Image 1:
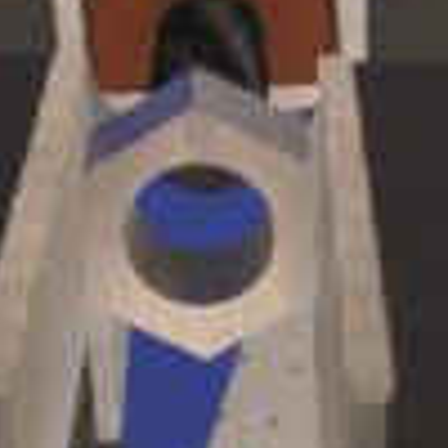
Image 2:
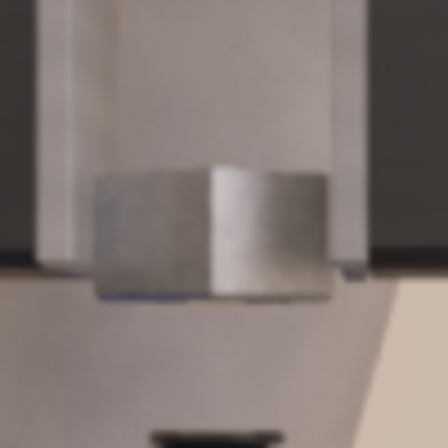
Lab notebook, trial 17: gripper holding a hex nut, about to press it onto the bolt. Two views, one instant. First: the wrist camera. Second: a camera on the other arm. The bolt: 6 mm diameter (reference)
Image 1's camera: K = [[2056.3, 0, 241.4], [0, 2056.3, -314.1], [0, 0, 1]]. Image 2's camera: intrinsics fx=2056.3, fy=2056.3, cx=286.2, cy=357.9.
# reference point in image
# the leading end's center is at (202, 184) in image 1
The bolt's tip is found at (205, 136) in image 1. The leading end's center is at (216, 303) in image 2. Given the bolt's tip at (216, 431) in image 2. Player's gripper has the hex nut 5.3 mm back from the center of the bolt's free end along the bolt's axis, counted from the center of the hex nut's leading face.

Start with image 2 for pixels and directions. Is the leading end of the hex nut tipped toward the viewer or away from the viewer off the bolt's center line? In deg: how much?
away, 0.2°
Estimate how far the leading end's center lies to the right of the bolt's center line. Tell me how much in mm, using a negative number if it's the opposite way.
0.0
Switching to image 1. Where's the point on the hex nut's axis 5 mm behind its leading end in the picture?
(199, 234)
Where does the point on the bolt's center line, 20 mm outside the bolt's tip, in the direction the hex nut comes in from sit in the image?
(193, 345)
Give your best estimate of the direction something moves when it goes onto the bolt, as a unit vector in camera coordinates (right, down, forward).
[0.01, -0.17, 0.99]
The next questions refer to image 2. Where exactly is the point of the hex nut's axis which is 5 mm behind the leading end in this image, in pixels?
(215, 182)
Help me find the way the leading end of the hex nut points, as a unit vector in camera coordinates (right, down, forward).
[0.00, 1.00, 0.00]
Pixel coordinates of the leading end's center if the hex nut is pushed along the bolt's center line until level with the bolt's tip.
(216, 431)
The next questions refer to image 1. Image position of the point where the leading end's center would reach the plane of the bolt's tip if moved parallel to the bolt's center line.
(205, 138)
